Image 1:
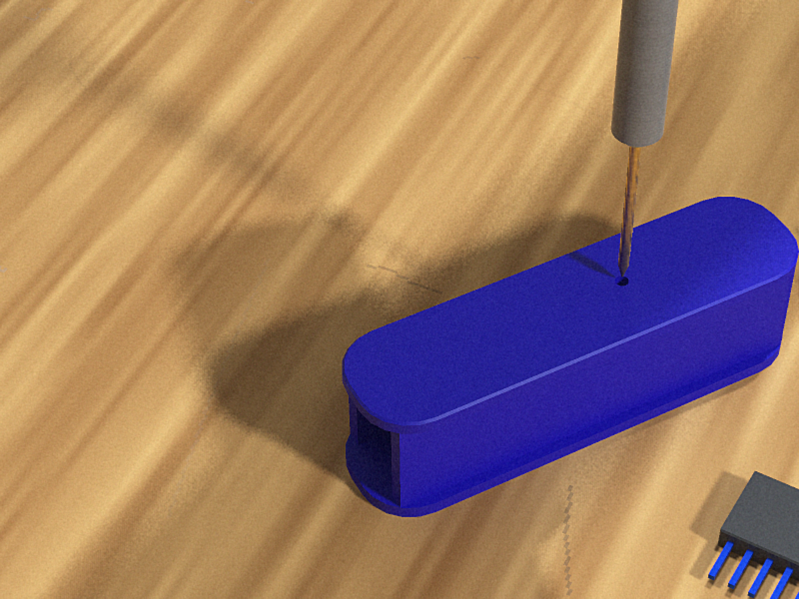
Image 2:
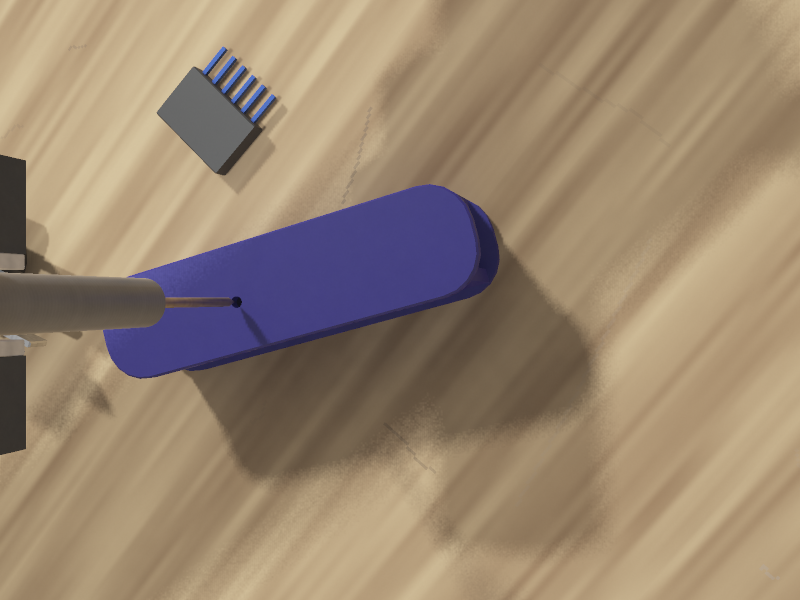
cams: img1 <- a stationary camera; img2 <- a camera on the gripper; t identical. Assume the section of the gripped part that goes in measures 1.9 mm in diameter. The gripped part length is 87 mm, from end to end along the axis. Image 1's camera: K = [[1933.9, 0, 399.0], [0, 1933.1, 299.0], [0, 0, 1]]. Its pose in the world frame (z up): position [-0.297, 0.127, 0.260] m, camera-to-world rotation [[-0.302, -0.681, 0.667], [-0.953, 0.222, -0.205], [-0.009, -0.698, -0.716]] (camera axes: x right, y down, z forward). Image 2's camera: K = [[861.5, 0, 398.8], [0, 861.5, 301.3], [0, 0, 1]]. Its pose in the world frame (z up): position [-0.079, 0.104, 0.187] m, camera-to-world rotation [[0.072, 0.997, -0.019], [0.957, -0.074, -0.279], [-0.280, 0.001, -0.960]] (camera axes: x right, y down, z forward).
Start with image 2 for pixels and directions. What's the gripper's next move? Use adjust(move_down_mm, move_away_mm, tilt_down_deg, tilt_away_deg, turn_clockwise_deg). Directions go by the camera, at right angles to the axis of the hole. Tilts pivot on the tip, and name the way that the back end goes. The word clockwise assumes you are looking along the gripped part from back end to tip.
adjust(0.0, 0.0, 0, 0, 0)
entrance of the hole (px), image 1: [621, 280]
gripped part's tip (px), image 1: [622, 276]
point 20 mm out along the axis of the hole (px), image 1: [630, 195]
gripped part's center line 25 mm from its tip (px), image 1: [633, 166]
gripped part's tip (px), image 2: [234, 301]
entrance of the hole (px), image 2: [236, 302]
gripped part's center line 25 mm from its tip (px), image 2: [169, 302]
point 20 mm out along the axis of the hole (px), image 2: [186, 302]
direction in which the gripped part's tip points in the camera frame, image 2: [0.28, 0.00, 0.96]
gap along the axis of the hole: 1 mm
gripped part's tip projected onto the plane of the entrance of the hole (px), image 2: [236, 301]
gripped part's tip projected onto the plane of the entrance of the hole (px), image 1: [621, 281]
